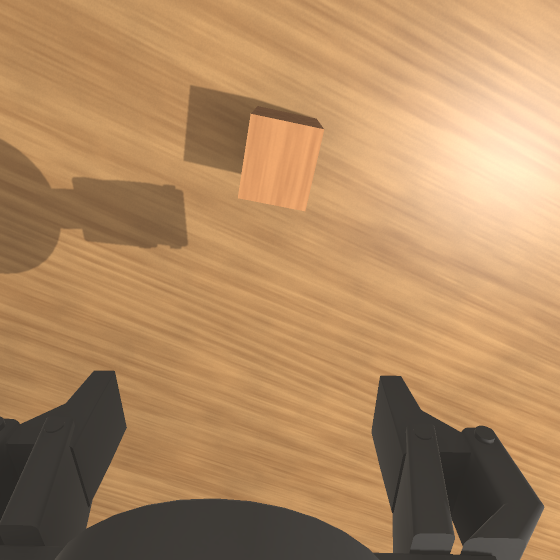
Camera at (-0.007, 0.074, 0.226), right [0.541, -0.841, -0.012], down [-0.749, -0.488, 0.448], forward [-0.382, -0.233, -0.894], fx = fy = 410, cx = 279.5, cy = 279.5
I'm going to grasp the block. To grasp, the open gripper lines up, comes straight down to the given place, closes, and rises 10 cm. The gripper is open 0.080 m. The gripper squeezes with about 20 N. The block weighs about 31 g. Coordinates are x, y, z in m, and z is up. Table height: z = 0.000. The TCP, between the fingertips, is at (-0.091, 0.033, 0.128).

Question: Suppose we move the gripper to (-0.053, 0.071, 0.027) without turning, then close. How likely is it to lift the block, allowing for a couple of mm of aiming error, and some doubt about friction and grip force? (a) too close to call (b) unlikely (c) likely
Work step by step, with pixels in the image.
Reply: Open fingertips: (154, 166) and (321, 169)
Their height above the table: 0.027 m
Way in: clear.
The fingers overlap it by 0.020 m from their tips.
Width at the pads: 0.030 m
Once gripped, the pads press on it head-on.
Weight: about 31 g
Center of mass: (280, 155), 0.007 m horizontally from the middle of where it's gripped
The pads can hold that.
Answer: c
